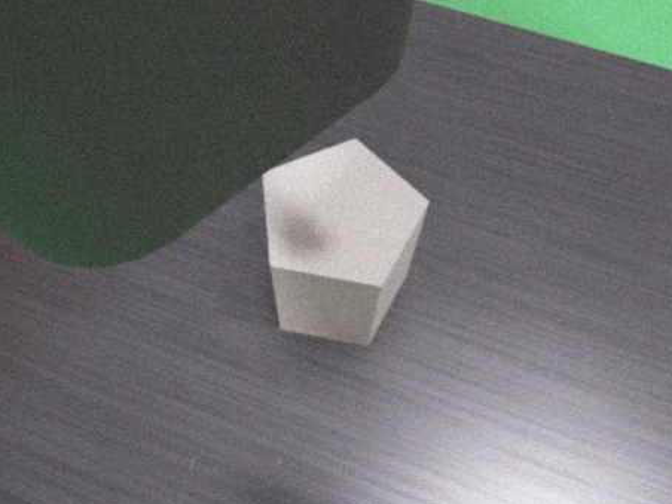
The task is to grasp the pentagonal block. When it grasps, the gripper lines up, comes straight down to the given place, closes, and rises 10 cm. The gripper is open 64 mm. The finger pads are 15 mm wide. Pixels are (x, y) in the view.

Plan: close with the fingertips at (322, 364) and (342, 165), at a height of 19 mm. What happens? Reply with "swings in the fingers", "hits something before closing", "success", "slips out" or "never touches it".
success
